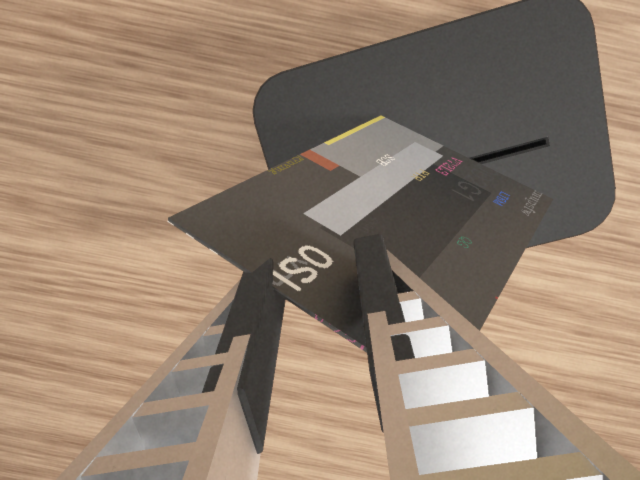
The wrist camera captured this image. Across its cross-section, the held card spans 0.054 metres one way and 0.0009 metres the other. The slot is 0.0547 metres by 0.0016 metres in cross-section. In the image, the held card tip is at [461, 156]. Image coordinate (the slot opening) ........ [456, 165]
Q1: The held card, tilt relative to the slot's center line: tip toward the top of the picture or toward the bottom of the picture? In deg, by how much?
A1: Up, 10°
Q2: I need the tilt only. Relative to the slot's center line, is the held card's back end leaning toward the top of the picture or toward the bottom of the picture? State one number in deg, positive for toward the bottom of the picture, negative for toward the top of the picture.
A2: 10
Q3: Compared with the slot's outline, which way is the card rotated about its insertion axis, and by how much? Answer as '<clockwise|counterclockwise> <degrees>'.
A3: clockwise 36
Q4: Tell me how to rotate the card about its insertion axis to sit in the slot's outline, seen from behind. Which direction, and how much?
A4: Counterclockwise, 36 degrees
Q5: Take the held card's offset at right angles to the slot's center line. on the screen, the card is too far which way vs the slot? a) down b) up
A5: b
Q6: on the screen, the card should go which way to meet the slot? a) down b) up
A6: a
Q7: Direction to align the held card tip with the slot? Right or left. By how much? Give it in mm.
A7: Right, 1 mm
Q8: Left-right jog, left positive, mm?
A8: -1 mm
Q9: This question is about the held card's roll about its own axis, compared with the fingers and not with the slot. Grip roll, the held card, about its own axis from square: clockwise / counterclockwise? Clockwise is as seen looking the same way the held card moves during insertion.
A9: Clockwise
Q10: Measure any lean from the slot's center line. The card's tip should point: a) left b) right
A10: a
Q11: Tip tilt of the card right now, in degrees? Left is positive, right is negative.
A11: -29°
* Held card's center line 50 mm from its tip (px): [386, 219]
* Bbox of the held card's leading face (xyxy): [384, 117, 548, 199]
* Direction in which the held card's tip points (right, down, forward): [0.52, -0.39, 0.76]
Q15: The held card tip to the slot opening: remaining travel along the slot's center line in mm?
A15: Hard to tell when looking along the axis: about 6 to 24 mm. A look from the side would help.
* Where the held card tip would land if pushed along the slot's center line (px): [453, 151]
